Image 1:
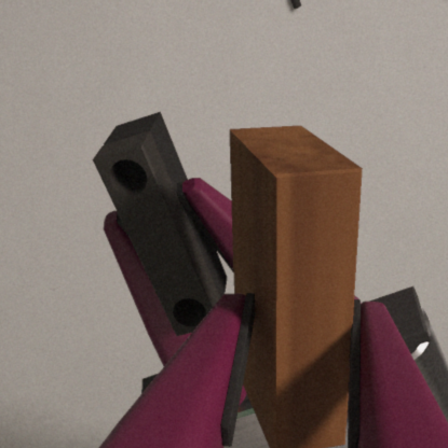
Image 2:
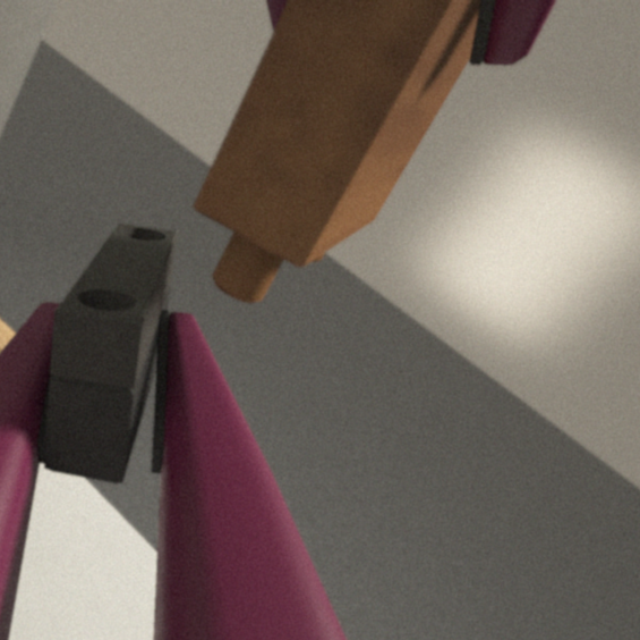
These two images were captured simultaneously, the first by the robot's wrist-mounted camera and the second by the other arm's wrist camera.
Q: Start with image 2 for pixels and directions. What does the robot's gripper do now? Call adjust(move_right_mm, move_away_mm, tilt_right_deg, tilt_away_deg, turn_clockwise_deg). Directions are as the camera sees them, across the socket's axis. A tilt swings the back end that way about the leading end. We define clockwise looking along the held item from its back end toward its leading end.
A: adjust(-20.3, 3.5, -17, 1, -18)

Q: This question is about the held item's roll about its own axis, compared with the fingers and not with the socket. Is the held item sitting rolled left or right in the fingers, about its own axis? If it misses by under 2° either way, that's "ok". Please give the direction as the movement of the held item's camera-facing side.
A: ok

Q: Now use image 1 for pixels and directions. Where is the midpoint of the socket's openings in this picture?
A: (160,249)

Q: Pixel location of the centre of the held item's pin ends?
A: (256,241)

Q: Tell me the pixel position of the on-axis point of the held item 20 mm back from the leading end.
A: (282,280)

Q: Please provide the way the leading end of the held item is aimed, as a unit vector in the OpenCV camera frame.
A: [-0.27, -0.46, 0.84]

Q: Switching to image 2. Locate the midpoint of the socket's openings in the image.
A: (127,262)

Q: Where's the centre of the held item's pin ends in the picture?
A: (272,269)

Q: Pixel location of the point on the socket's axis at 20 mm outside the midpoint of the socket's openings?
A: (143,120)

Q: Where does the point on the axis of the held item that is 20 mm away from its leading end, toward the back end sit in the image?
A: (347,131)

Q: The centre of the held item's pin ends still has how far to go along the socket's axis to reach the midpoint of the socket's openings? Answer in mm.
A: 2.9 mm

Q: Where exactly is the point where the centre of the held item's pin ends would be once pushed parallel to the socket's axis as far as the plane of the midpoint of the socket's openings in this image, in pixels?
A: (268,289)

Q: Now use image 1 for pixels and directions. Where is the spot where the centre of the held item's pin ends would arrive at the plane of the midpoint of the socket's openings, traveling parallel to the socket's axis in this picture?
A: (256,235)

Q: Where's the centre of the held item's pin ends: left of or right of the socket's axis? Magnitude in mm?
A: 18.9 mm right

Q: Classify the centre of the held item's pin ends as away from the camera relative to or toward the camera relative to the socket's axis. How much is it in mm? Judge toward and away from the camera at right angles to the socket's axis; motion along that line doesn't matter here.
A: 8.2 mm toward

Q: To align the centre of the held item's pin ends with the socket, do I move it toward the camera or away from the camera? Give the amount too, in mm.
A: 8.2 mm away
